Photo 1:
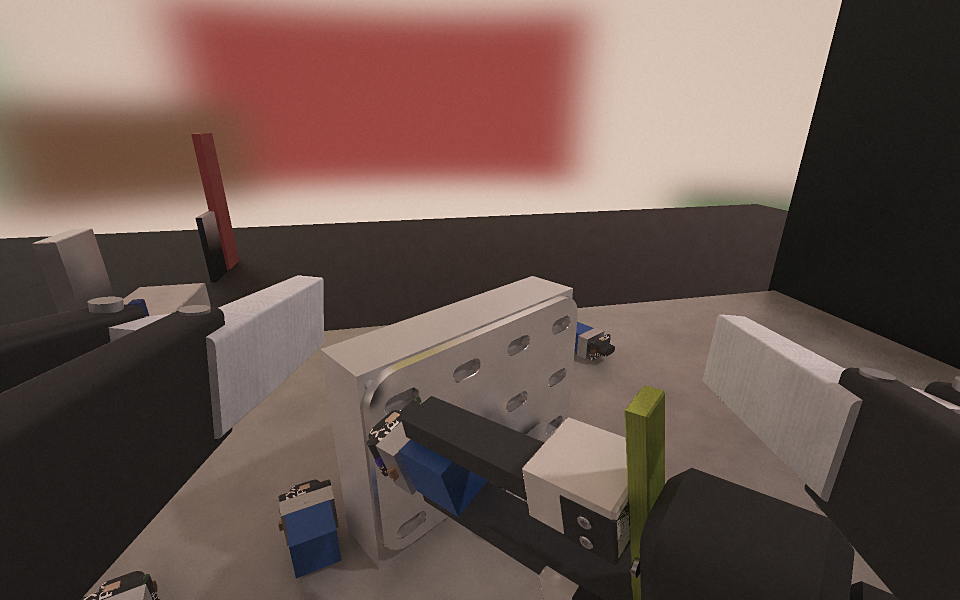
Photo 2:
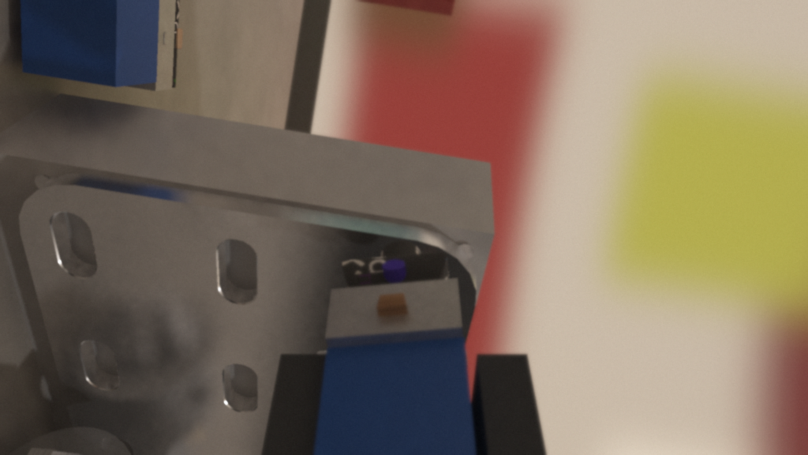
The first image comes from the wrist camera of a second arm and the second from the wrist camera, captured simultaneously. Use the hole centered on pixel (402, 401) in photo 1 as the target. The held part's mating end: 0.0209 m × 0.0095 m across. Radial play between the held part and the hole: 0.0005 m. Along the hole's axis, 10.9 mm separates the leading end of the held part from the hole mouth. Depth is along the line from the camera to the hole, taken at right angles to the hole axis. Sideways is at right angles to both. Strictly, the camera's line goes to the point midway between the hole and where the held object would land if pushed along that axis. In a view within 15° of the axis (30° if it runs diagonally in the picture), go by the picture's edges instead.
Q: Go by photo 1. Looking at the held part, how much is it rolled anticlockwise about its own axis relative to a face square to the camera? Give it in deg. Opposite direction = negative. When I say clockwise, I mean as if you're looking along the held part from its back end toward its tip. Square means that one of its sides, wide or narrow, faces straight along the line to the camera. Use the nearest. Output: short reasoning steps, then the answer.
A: Across its tip, its midline runs from (369, 440) to (398, 413)
Square to the camera, that would run from (374, 444) to (394, 408)
So it's rolled about 27° clockwise
Final answer: -27
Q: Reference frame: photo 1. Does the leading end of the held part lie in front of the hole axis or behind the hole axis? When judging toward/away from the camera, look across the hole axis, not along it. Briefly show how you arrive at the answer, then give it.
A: Photo 1: tip at (384, 426), hole at (402, 401)
Photo 2: tip at (403, 271), hole at (400, 299)
Let g be the gap along the axis, d the offset away from photo 1's camera, and s the offset downward in photo 1
s ≈ 15.1 mm
In photo 1 it looks 0.2 mm out along the axis: 0.71 g + 0.7 d - 0.03 s = 0.2
In photo 2 it looks -0.2 mm across the axis (right is positive): -0.83 d - 0.56 s = -0.2
Solving: g = 10.7 mm, d = -9.9 mm
Final answer: in front
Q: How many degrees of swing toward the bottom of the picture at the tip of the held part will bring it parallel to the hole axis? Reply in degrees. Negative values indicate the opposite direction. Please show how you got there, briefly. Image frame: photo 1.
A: Tip at (384, 426)
50 mm back along its center line: (456, 464)
If it were straight, that would be at (449, 481)
The difference has a component of 17.6 px toward the top of the picture
At about 2.5 px/mm, that's 17.6 / 2.5 = 7.0 mm
Its back end leans asin(7.0 / 50) = 8° that way, so its tip points toward the bottom of the picture
Final answer: -8
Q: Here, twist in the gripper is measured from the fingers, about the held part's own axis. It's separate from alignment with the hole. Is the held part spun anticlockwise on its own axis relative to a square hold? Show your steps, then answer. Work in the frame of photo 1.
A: Across its tip, its midline runs from (369, 440) to (398, 413)
Square in the fingers, that would run from (368, 438) to (399, 415)
So it's rolled about 7° anticlockwise
Final answer: yes
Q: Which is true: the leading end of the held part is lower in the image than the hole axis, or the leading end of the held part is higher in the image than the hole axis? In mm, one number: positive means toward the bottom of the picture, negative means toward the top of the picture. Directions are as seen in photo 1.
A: 15.1
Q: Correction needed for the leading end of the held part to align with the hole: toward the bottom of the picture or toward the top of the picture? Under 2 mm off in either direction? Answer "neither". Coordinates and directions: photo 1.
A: up
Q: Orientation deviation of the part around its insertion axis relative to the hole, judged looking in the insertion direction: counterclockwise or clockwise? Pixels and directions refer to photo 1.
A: counterclockwise
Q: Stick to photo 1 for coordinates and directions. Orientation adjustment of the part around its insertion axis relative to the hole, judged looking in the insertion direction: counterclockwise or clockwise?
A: clockwise
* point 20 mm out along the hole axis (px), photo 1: (424, 418)
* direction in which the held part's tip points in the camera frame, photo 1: [-0.75, -0.14, 0.64]
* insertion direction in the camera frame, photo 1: [-0.69, -0.27, 0.67]
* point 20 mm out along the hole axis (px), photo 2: (392, 352)
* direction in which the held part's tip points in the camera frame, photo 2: [0.00, -0.64, 0.77]
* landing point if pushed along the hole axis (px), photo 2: (407, 245)
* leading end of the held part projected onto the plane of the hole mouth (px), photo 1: (373, 416)
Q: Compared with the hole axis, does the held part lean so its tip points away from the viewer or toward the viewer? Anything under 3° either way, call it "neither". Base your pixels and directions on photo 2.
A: toward
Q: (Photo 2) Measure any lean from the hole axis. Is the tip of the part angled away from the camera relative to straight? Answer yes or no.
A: no
